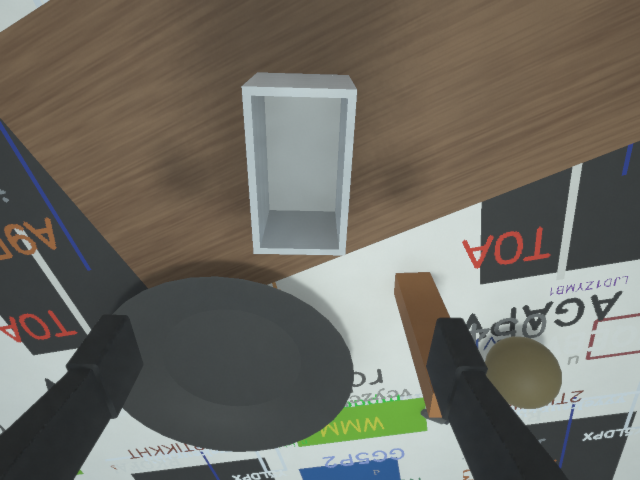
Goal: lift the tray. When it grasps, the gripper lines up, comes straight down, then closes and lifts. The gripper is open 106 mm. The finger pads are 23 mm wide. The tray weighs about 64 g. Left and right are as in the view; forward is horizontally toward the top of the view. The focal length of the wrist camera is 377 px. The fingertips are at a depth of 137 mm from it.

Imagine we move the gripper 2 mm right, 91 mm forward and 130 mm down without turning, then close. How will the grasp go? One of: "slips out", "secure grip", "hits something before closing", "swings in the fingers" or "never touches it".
never touches it

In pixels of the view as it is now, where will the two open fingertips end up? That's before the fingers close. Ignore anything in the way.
[199, 38] and [396, 42]
